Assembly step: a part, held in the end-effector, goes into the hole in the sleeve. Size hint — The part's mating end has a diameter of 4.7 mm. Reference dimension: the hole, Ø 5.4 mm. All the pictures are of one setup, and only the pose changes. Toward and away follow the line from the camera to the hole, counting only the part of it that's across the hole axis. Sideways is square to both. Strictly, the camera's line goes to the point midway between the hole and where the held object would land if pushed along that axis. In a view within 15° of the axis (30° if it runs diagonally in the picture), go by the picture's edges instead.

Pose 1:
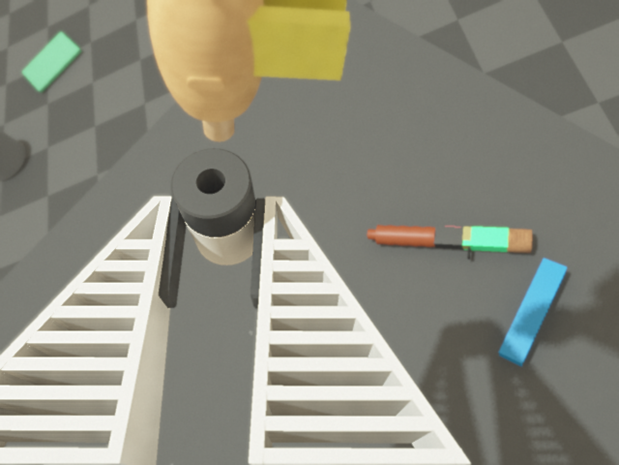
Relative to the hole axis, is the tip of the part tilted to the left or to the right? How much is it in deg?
6.0 deg left

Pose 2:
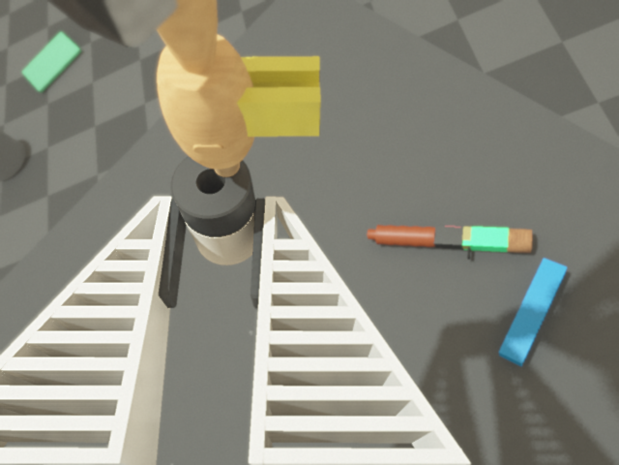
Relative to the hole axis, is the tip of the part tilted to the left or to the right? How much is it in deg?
0.2 deg right

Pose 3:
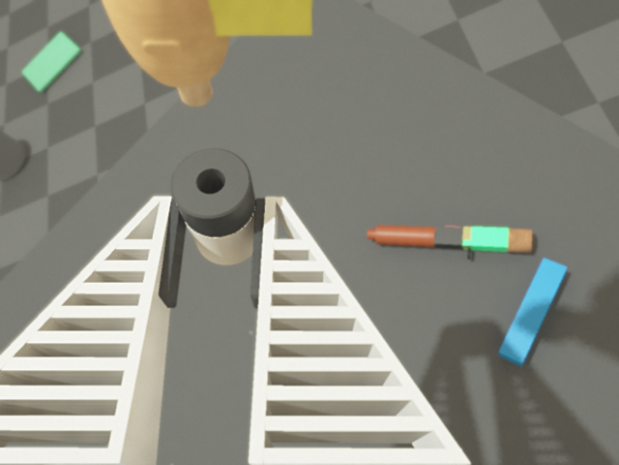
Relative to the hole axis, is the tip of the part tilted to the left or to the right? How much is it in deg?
0.0 deg

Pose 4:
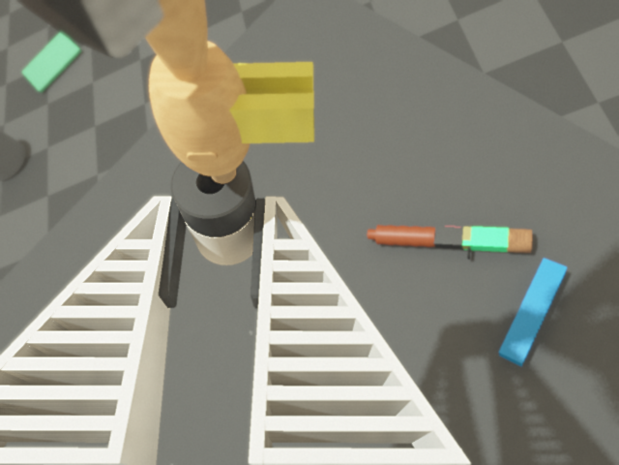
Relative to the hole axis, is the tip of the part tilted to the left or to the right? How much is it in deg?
1.2 deg right

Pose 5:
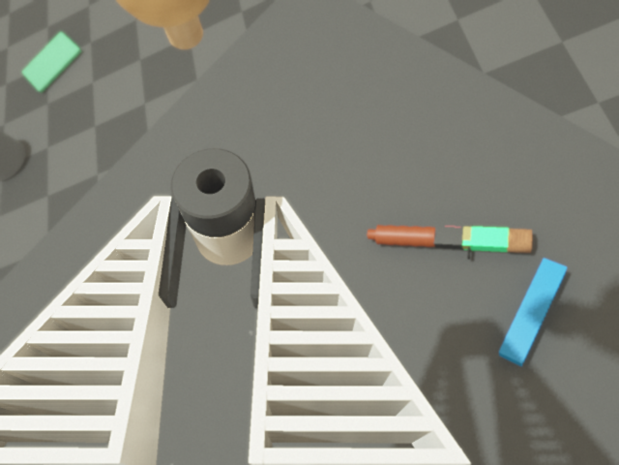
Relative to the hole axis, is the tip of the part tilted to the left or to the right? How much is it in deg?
4.0 deg right

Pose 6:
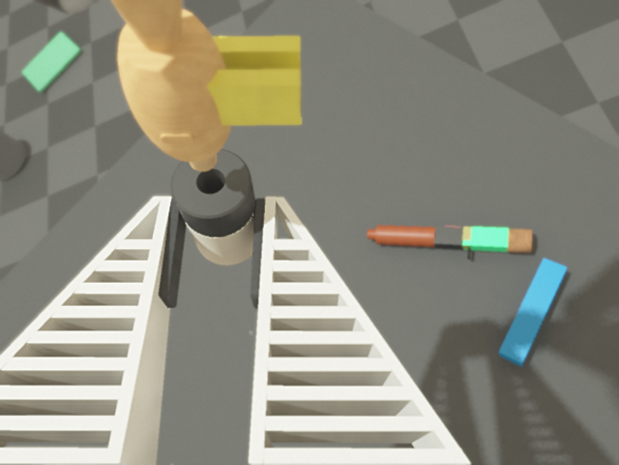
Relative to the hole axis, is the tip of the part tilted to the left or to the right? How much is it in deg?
0.0 deg

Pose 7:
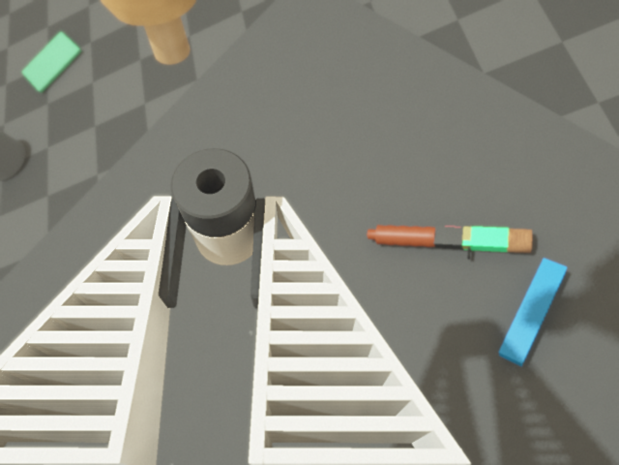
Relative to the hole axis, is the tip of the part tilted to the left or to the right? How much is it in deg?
0.2 deg right

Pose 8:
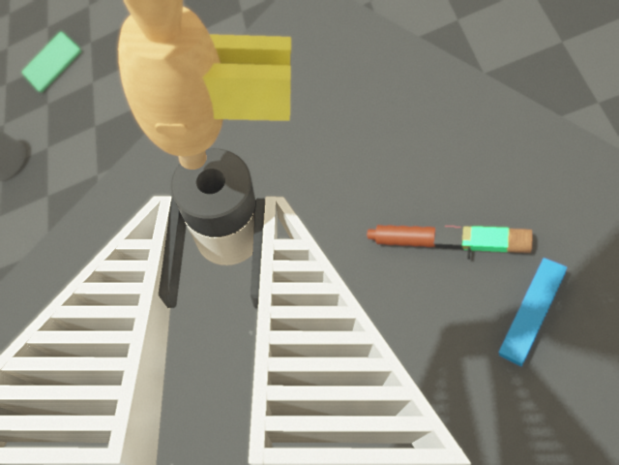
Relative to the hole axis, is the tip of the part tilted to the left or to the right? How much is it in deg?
4.1 deg left
